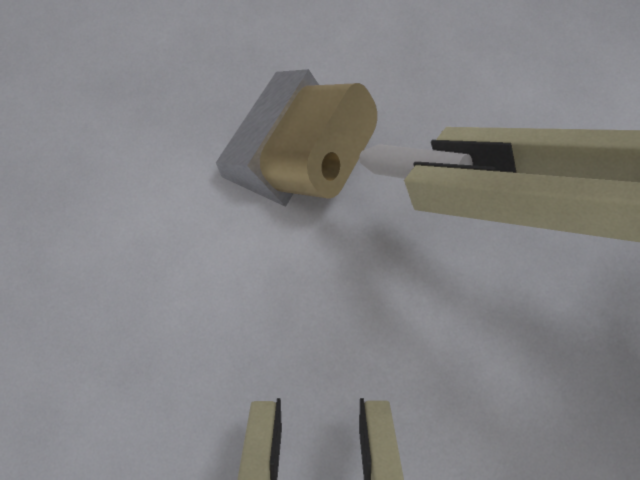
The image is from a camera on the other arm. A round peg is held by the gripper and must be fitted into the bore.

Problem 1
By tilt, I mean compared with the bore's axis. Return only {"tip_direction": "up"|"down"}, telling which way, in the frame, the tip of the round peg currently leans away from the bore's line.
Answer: {"tip_direction": "up"}
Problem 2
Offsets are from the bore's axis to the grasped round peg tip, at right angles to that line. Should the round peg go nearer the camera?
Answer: No
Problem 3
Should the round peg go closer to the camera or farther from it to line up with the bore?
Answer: Farther
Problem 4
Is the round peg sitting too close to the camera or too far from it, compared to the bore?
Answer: Too close
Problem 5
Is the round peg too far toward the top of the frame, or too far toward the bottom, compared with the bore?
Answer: Too far toward the top
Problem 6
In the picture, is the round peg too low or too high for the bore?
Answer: It's too high in the picture.
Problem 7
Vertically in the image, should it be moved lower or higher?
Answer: Lower
